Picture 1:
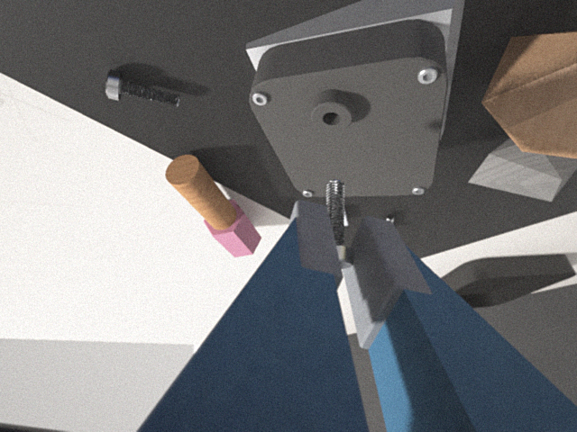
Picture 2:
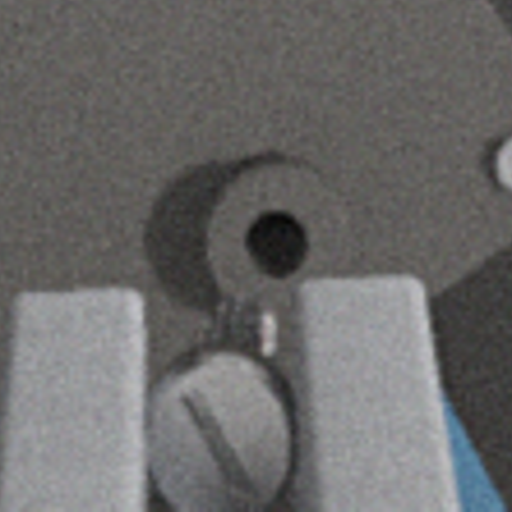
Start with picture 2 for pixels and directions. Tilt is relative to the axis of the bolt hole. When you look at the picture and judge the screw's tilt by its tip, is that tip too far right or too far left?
The tip is too far right.
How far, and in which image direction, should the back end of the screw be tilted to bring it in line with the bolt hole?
5° to the right
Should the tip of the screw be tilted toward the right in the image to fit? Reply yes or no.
no
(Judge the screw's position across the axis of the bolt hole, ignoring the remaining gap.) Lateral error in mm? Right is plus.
-3 mm
